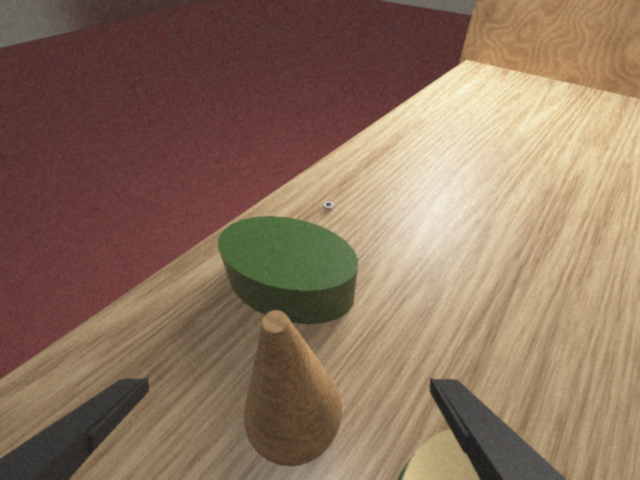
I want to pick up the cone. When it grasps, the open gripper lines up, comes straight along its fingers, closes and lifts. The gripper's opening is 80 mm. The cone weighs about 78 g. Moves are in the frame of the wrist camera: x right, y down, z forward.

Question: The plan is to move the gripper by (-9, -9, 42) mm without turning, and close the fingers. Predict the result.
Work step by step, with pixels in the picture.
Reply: Open fingertips: (177, 318) and (373, 318)
Their height above the table: 107 mm
Way in: clear.
The fingers overlap it by 4 mm from their tips.
Width at the pads: 10 mm
Once gripped, the pads press on it about 15° from head-on.
Weight: about 78 g
Center of mass: (289, 390)
The pads can hold that.
Answer: It's held firmly, and lifts cleanly.

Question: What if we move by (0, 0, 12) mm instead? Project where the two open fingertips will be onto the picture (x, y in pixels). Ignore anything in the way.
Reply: (168, 368) and (417, 368)

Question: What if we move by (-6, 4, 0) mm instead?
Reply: (129, 396) and (409, 397)
